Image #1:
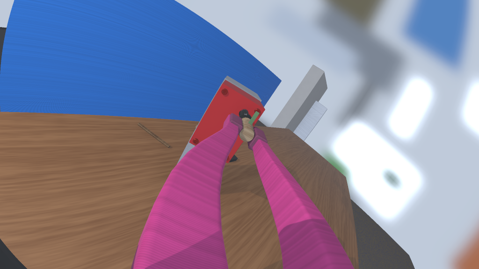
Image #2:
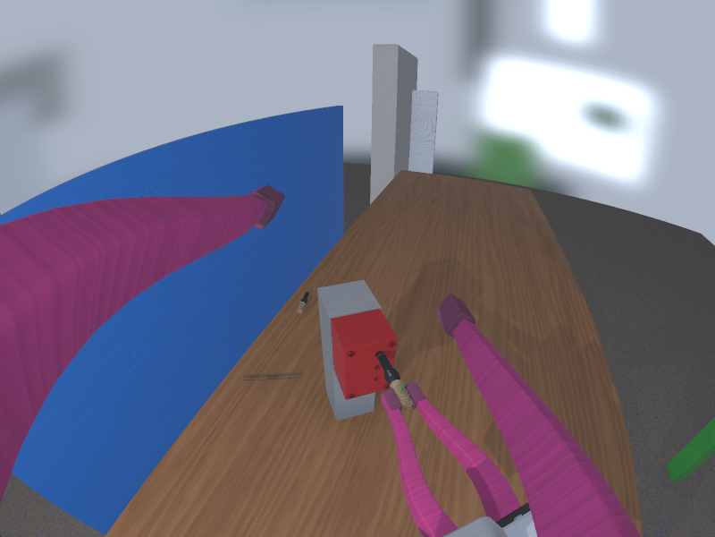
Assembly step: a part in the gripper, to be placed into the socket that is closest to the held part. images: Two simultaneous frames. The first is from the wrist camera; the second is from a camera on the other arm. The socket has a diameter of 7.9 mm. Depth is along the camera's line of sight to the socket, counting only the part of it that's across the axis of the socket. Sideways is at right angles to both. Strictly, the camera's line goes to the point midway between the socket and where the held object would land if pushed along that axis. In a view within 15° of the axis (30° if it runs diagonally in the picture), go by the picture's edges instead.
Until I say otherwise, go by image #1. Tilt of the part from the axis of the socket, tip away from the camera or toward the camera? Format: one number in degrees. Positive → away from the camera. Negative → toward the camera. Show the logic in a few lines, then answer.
Tip at [244, 112]
50 mm back along its center line: [246, 132]
If it were straight, that would be at [247, 132]
The difference has a component of 0.4 px toward the camera
At about 1.41 px/mm, that's 0.4 / 1.41 = 0.3 mm
Its back end leans asin(0.3 / 50) = 0° that way
So: 0
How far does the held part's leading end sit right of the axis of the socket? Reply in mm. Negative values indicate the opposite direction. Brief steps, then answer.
Tip at [244, 112], socket at [242, 113]
Gap along the axis ≈ 3.3 mm
Pushed straight in, it lands at [244, 111]
Its miss has a component of 1.5 px right
Scale that way ≈ 1.06 px/mm
Offset = 1.5 / 1.06 = 1.4 mm
So: 1.4
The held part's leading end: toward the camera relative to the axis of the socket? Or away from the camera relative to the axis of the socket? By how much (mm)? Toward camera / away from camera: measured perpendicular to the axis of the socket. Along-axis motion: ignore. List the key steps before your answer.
Image #1: tip at [244, 112], socket at [242, 113]
Image #2: tip at [380, 355], socket at [379, 354]
Let g be the gap along the axis, d the offset away from image #1's camera, and s the offset to the right in image #1
s ≈ 1.4 mm
In image #1 it looks -1.0 mm out along the axis: 0.27 g + 0.96 d - 0.01 s = -1.0
In image #2 it looks 1.2 mm out along the axis: 0.78 g + 0.6 d - 0.2 s = 1.2
Solving: g = 3.4 mm, d = -2.0 mm
So: toward, 2.0 mm
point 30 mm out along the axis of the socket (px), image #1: [244, 124]
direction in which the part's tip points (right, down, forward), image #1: [0.00, -0.37, 0.93]
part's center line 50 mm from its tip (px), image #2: [404, 400]
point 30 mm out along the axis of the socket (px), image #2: [393, 379]
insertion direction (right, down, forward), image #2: [-0.32, -0.50, 0.81]
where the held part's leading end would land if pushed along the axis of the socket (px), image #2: [379, 352]
